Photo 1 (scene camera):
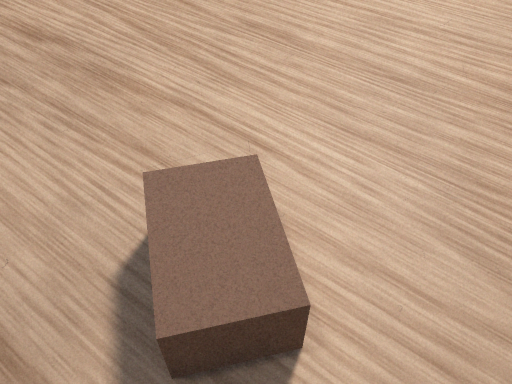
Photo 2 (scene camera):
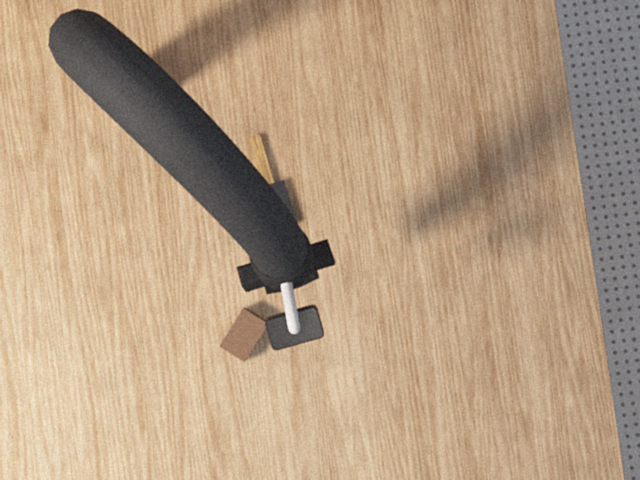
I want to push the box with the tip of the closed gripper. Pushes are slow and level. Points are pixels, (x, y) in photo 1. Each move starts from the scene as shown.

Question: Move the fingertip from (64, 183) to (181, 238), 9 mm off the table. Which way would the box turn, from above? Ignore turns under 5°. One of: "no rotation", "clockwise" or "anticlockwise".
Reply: clockwise

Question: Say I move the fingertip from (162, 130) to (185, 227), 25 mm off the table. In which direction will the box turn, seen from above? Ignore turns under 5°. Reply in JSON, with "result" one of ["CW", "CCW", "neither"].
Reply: {"result": "CCW"}

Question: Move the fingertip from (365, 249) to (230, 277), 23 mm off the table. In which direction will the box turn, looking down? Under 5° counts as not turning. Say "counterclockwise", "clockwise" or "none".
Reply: clockwise

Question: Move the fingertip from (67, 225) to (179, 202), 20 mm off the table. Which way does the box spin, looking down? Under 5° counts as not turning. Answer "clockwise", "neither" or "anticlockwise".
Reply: clockwise
